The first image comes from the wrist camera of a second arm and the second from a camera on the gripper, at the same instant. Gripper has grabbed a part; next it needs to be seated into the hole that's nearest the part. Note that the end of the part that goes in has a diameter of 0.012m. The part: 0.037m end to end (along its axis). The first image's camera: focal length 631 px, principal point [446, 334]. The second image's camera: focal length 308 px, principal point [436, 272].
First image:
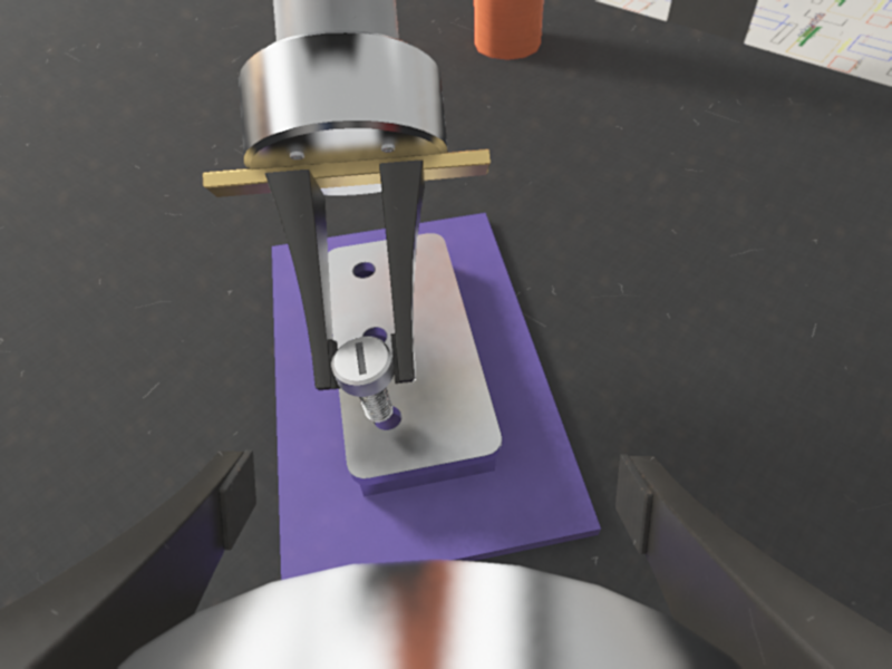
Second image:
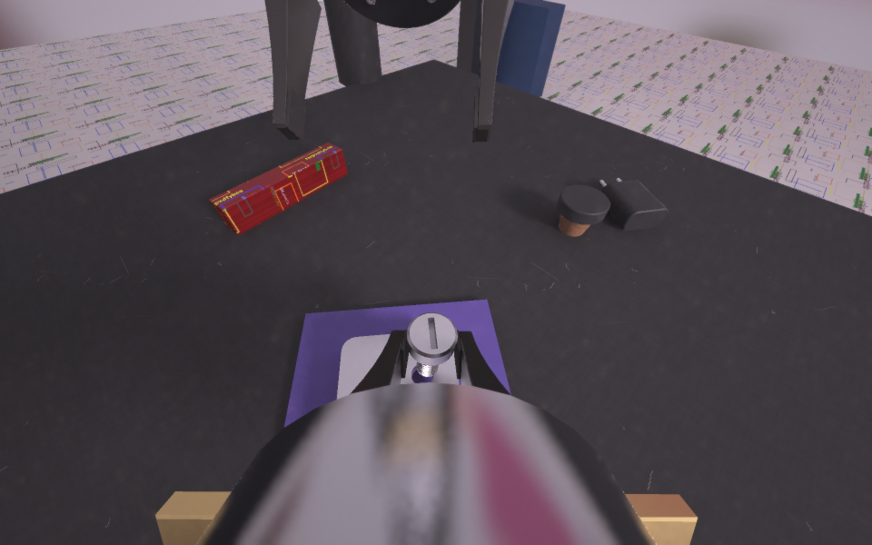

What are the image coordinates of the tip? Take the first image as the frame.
[379, 410]
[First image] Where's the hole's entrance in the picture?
[387, 417]
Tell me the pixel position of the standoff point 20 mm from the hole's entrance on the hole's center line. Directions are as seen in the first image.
[382, 391]
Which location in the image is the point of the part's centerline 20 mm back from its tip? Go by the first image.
[369, 383]
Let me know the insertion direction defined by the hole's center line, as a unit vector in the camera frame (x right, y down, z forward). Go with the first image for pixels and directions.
[0.04, 0.63, 0.77]
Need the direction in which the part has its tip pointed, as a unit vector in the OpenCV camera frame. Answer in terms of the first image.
[0.11, 0.62, 0.78]
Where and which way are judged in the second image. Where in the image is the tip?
[427, 366]
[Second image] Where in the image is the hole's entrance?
[422, 374]
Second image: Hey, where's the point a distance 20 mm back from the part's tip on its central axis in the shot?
[429, 350]
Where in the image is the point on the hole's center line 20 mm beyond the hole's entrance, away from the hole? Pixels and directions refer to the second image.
[421, 359]
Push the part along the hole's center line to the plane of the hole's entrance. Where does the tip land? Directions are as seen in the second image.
[427, 372]
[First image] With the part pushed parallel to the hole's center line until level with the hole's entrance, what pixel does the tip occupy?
[381, 420]
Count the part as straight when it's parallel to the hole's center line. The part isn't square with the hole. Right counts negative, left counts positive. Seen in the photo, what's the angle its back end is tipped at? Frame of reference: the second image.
-4°
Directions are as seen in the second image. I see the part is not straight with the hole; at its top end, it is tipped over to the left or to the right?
It is tipped to the right.
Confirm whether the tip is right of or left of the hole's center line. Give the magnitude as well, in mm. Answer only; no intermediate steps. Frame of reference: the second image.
2.7 mm right
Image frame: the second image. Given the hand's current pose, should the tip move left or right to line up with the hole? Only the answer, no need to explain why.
Left
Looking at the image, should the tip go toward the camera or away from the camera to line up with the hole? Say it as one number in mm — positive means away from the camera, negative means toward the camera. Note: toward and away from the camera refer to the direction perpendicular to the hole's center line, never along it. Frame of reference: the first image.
0.8
